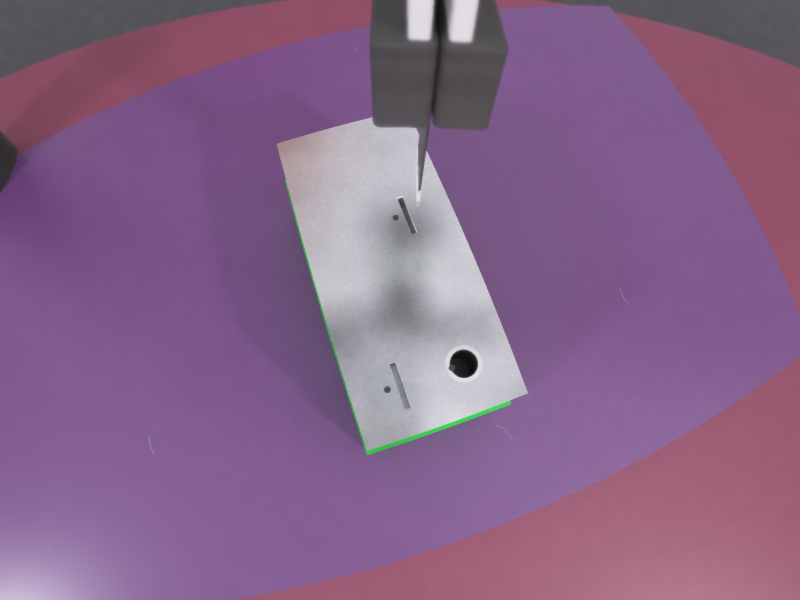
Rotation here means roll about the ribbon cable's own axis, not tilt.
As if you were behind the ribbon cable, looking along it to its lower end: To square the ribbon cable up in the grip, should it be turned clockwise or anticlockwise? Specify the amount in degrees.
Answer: 0 degrees
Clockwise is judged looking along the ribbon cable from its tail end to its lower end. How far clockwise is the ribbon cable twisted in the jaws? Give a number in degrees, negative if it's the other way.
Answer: 0
